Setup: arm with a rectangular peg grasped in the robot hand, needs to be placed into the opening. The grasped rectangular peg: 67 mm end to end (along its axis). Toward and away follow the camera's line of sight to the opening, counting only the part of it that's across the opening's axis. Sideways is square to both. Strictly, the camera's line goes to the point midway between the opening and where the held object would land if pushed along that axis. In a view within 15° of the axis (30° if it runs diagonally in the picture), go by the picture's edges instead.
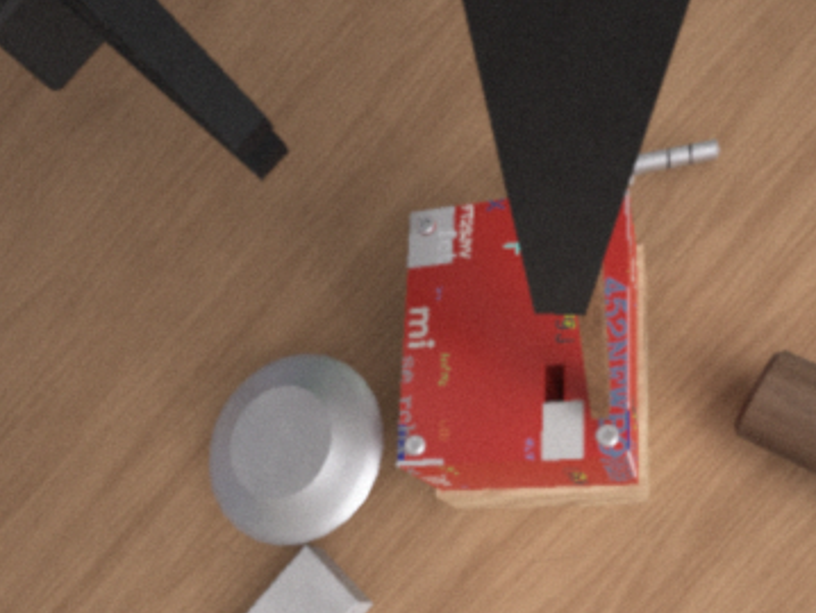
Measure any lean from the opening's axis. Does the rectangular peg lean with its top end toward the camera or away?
away
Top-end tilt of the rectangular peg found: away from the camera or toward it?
The top end is tilted 4° away from the camera.
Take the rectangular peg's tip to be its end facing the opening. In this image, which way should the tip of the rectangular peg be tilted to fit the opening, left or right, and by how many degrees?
Right, 6 degrees
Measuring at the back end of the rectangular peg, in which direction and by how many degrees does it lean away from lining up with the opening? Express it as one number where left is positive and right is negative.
-6°
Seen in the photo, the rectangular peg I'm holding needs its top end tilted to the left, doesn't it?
Yes
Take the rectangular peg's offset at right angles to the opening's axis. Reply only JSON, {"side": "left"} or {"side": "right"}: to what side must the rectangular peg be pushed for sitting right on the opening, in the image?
{"side": "left"}
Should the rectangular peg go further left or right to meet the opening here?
left
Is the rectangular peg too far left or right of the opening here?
right
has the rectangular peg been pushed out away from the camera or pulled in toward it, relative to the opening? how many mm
pulled in toward the camera, 12 mm
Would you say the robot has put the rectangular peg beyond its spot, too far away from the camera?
No
